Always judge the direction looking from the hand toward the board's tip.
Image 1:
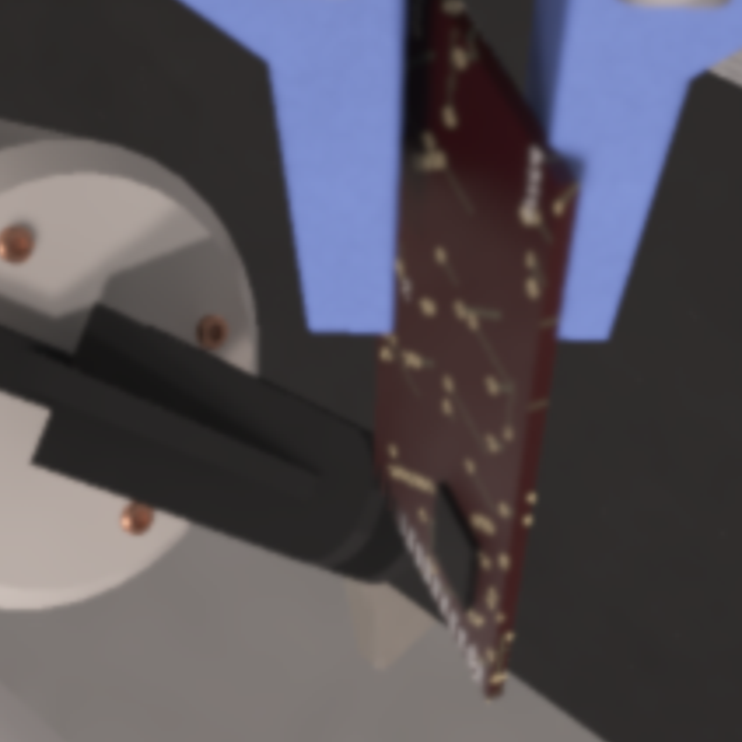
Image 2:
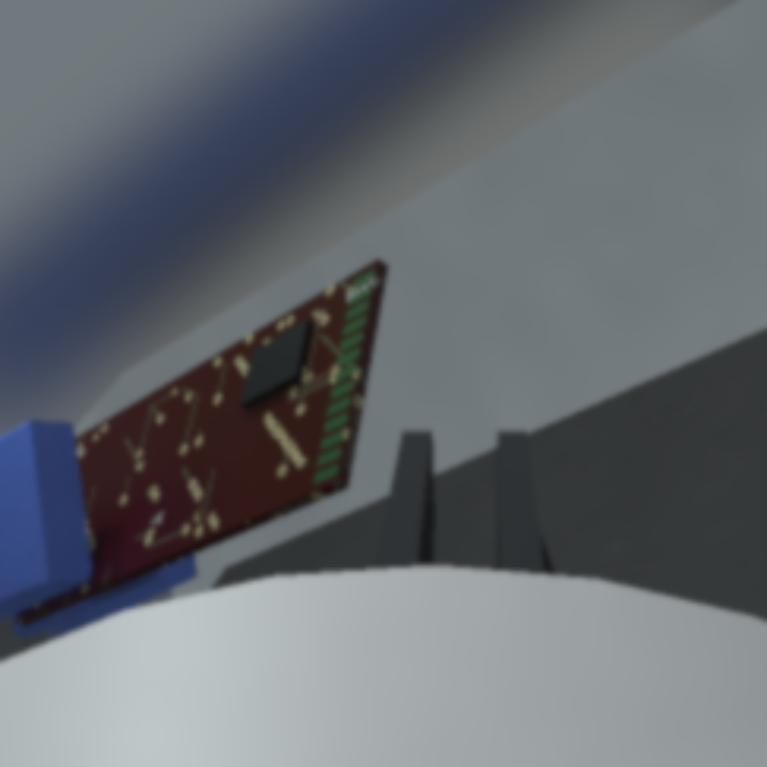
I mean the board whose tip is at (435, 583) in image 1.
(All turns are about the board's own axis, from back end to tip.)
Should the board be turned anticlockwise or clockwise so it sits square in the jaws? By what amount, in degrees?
clockwise, 23.9°
